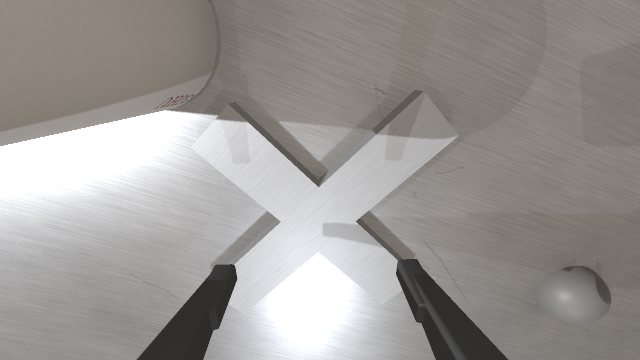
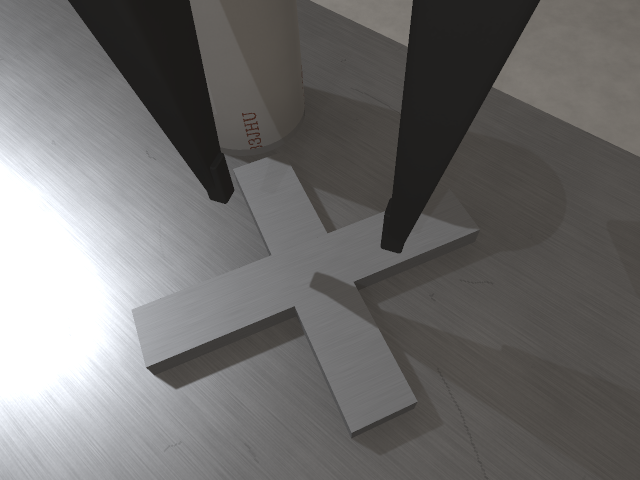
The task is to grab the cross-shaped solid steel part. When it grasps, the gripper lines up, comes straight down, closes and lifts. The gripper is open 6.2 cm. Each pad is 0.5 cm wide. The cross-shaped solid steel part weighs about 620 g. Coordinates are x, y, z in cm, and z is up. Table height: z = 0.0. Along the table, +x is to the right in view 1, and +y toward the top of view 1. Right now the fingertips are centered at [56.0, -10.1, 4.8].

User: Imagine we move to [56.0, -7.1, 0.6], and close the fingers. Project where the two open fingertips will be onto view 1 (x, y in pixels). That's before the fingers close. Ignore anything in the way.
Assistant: [253, 162] and [377, 160]

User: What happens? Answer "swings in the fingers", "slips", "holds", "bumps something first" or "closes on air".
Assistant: bumps something first

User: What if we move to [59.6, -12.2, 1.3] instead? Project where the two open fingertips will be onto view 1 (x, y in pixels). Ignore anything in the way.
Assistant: [324, 257] and [437, 254]

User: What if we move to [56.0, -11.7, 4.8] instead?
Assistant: [241, 302] and [392, 298]

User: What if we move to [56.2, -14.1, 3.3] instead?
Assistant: [259, 314] and [382, 310]

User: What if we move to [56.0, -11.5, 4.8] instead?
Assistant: [240, 299] and [392, 294]

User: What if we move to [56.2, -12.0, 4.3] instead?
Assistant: [249, 298] and [391, 294]

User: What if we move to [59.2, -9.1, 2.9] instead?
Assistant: [318, 222] and [457, 219]

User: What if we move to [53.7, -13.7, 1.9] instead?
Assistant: [217, 287] and [331, 284]
